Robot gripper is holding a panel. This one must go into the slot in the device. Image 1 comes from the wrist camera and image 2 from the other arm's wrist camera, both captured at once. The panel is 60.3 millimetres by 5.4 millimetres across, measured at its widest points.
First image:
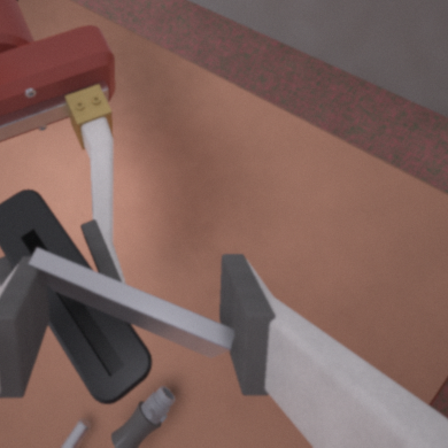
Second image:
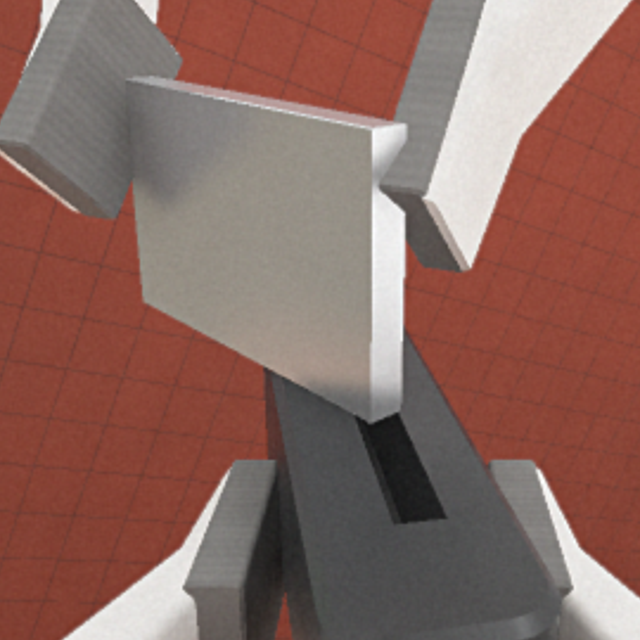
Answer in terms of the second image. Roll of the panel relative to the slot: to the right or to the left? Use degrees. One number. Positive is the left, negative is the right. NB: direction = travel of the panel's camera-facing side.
-31

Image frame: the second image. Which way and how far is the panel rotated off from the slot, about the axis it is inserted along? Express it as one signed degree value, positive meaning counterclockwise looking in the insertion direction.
+31°

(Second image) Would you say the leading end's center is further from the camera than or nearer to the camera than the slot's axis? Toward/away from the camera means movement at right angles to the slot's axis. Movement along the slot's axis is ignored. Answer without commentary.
further

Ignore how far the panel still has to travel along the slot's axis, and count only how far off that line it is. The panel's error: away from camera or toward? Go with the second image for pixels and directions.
Away from the camera.

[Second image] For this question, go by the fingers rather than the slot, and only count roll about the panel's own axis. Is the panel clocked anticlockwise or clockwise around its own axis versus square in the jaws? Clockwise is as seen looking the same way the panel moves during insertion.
clockwise

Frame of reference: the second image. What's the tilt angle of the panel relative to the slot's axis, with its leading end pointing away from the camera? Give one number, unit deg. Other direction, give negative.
0
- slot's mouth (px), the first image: [69, 297]
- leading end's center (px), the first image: [132, 315]
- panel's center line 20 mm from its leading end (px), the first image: [130, 306]
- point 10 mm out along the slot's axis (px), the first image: [64, 291]
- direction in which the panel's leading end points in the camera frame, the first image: [0.01, 0.44, 0.90]
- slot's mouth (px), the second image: [369, 397]
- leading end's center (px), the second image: [254, 349]
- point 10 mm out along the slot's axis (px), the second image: [369, 330]
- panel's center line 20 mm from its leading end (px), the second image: [249, 225]
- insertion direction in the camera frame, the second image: [-0.02, 0.93, 0.36]
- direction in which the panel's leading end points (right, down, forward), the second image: [-0.02, 0.93, 0.36]
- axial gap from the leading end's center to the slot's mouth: 0.1 mm
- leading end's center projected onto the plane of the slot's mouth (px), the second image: [254, 350]
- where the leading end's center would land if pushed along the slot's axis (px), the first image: [132, 315]

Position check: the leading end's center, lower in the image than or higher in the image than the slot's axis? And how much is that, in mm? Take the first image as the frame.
6.6 mm lower

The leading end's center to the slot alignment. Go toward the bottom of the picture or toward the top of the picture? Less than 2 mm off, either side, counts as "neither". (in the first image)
up
